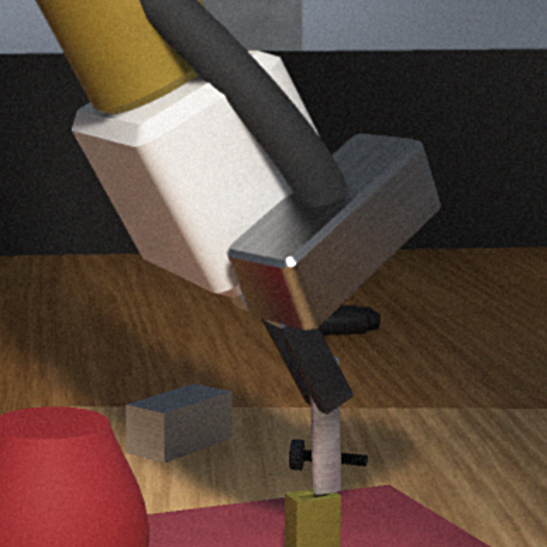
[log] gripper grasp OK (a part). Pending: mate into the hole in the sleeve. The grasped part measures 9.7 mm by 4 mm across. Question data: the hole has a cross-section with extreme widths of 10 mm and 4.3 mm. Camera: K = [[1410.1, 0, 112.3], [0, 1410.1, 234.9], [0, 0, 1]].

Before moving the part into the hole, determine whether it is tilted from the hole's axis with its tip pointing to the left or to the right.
right
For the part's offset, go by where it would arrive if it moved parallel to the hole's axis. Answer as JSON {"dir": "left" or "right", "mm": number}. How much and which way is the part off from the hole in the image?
{"dir": "right", "mm": 4}
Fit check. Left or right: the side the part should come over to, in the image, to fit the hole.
Left
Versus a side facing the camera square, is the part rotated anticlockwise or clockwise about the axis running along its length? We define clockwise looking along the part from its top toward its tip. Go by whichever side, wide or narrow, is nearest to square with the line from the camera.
anticlockwise
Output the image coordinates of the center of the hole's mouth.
(313, 494)
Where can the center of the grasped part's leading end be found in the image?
(327, 491)
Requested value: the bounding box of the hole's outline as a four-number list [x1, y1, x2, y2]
[298, 491, 327, 497]
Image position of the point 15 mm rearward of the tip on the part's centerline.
(326, 445)
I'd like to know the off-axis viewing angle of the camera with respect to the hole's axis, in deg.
71
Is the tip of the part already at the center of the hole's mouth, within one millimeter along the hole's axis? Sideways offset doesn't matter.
yes
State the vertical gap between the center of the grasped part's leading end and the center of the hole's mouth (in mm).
0
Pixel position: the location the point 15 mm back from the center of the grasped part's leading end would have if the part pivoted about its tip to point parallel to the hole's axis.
(327, 445)
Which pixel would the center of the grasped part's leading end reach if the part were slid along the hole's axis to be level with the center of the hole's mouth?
(327, 492)
